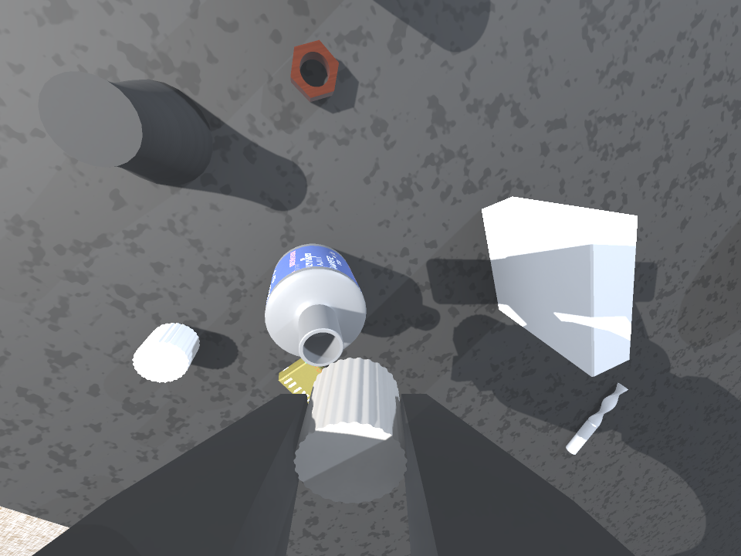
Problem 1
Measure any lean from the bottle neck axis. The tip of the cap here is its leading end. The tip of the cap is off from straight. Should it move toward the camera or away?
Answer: toward
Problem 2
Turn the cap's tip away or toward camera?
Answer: toward
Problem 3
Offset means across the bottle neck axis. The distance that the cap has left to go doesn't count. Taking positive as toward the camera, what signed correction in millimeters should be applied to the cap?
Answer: +1 mm
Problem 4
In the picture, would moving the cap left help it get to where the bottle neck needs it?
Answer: Yes
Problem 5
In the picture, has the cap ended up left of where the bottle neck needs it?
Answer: No
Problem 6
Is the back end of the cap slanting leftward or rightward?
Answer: It slants leftward.
